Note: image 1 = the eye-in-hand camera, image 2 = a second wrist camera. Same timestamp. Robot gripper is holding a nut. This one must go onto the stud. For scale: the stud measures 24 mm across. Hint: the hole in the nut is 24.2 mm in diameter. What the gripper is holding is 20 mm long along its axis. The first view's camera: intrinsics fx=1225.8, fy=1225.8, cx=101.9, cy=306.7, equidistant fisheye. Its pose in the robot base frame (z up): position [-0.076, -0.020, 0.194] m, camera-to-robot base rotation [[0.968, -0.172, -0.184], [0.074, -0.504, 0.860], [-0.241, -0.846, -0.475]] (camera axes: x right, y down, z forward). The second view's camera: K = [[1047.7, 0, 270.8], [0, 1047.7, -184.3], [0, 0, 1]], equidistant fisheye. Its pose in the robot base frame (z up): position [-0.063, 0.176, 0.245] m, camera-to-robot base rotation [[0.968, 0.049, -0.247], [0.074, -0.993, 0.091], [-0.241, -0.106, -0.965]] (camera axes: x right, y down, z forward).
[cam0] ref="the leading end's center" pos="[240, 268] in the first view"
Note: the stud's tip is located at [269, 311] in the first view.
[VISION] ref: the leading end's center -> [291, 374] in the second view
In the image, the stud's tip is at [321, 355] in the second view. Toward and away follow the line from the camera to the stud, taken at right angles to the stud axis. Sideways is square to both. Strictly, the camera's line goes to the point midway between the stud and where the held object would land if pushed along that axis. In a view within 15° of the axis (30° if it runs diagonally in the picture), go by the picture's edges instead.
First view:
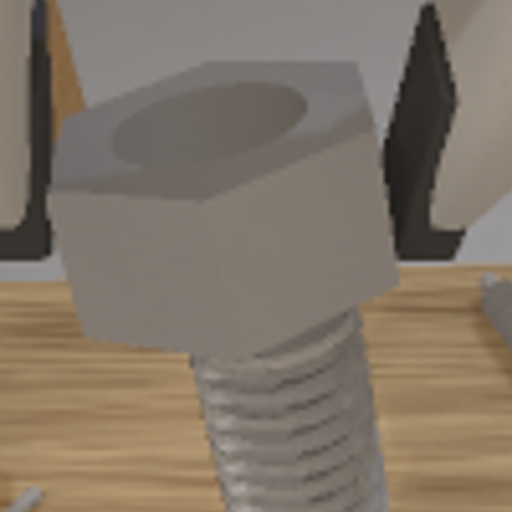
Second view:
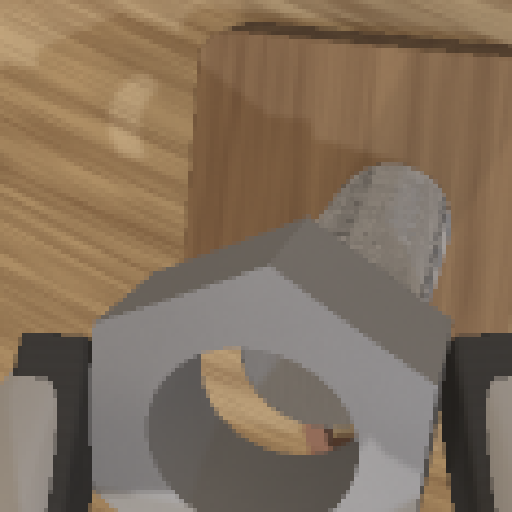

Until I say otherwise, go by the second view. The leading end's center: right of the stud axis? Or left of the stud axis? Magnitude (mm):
2.3 mm left

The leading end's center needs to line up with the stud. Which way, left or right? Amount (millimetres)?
2.3 mm right
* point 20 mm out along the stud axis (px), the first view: [240, 173]
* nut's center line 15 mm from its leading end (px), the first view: [216, 162]
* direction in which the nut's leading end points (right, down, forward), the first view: [0.24, 0.85, 0.48]
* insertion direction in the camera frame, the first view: [0.24, 0.85, 0.48]
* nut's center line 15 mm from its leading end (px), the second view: [262, 424]
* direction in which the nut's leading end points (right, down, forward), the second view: [0.24, 0.11, 0.96]
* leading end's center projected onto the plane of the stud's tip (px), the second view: [303, 354]
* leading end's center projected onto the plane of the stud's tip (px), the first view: [250, 315]
